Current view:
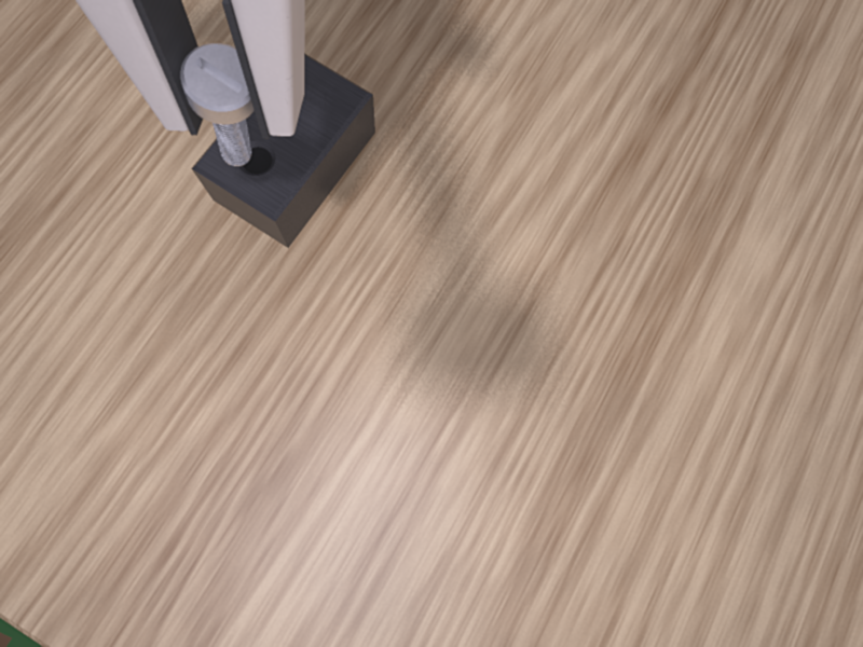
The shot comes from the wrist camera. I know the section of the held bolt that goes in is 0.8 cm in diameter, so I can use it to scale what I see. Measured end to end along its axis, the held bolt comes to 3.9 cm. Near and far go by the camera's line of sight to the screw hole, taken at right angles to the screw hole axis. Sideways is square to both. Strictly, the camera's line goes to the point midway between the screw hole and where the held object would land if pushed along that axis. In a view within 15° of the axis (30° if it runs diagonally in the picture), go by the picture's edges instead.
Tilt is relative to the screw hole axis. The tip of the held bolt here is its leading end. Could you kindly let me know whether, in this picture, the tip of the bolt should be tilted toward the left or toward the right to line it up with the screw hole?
The tip should be tilted toward the right.
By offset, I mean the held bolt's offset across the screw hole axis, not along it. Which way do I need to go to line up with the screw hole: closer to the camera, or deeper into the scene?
Deeper into the scene.
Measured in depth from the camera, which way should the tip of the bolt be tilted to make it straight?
Toward the camera
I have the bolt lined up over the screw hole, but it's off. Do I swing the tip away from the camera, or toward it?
Toward the camera.
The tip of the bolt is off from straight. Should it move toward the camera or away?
toward
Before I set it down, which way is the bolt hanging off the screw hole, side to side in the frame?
Left
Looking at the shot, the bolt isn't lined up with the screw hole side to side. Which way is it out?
Left
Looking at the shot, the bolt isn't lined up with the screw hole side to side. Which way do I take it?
Right
